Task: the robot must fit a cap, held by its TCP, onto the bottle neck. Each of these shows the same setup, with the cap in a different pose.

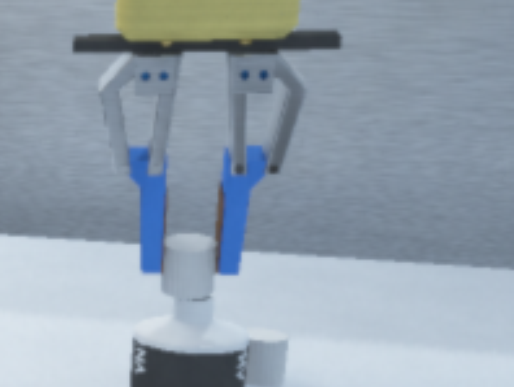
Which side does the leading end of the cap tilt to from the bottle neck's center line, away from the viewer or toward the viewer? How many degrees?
9° away
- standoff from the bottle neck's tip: 4 mm

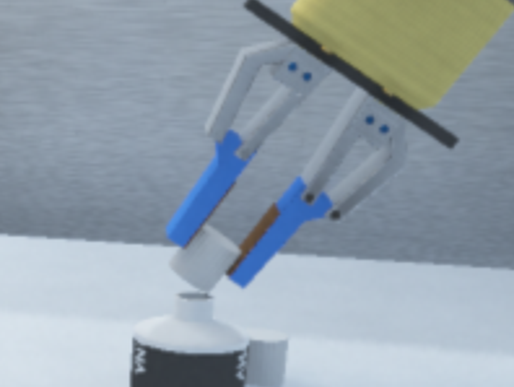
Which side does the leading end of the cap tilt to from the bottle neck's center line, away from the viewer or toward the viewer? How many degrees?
1° away
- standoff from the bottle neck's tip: 7 mm

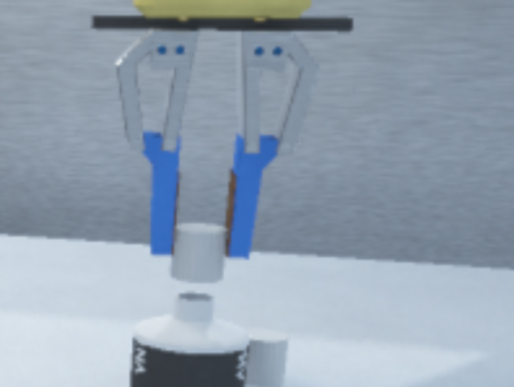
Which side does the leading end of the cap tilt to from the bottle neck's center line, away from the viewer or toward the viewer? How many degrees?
0°
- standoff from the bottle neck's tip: 10 mm

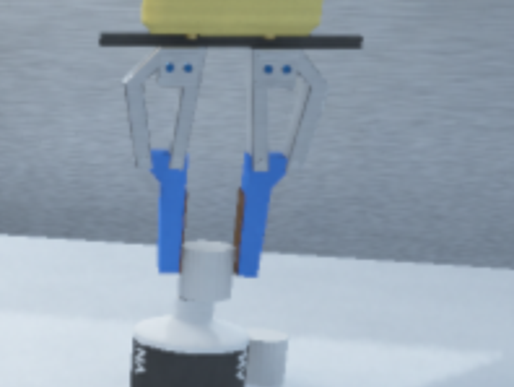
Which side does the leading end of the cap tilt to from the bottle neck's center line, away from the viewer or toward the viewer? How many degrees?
1° away
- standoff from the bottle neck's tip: 2 mm

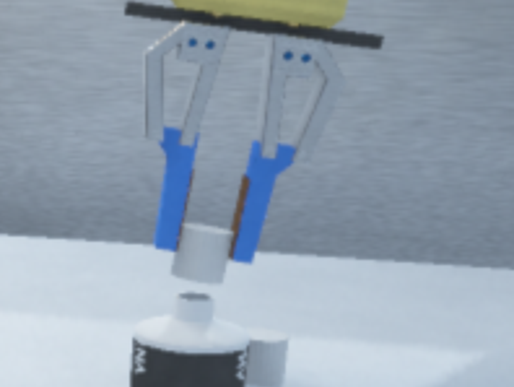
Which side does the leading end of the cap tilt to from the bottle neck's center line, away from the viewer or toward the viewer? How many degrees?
4° toward
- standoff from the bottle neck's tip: 10 mm

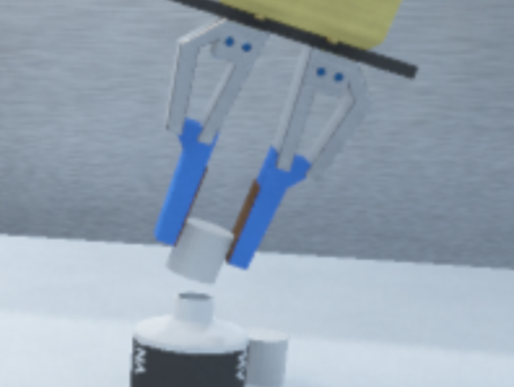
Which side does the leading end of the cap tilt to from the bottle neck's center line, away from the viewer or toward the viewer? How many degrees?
0°
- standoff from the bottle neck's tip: 11 mm

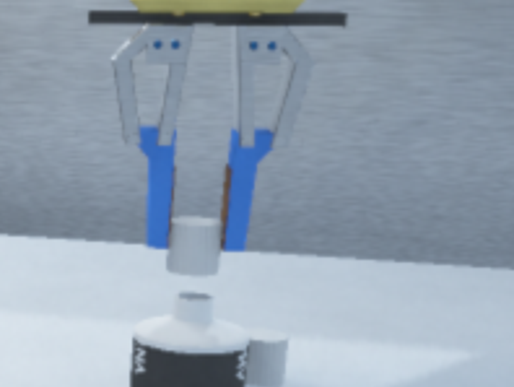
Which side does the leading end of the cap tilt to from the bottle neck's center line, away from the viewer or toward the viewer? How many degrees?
0°
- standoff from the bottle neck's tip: 12 mm
